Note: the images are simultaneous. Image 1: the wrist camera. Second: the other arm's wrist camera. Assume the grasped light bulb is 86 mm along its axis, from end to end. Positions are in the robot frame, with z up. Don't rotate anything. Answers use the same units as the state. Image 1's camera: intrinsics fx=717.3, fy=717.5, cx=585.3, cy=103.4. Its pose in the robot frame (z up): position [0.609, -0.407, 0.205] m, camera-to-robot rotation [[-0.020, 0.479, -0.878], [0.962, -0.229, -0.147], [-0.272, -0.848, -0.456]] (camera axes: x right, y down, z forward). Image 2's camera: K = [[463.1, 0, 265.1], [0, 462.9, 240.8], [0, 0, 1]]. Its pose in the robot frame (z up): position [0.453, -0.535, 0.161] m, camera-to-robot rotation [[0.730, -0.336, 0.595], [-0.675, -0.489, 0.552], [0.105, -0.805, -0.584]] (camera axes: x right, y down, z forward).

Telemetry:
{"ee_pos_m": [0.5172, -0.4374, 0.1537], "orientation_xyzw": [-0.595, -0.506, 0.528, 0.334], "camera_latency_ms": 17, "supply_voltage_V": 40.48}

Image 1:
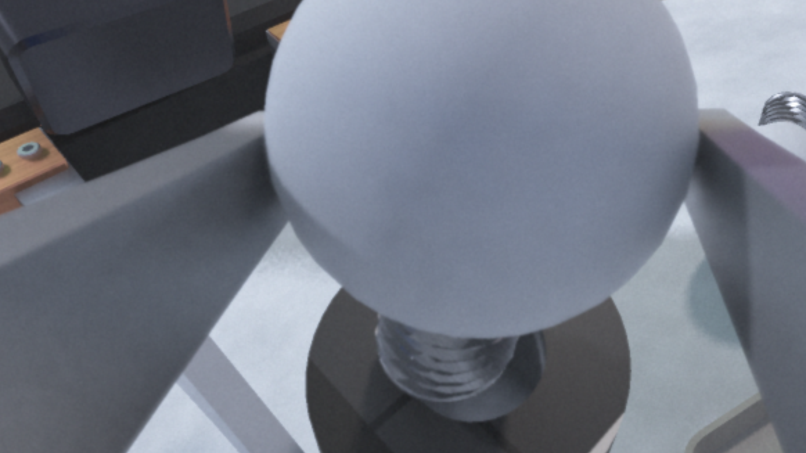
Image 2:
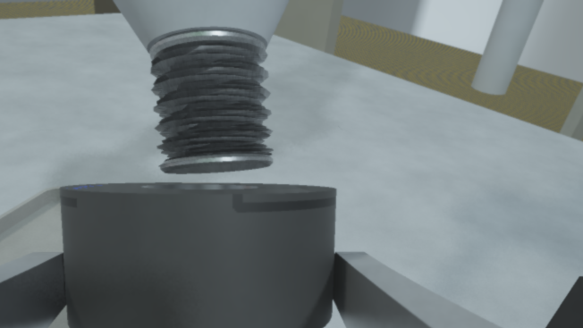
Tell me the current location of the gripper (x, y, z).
[0.5172, -0.4374, 0.1537]
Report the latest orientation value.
[-0.595, -0.506, 0.528, 0.334]
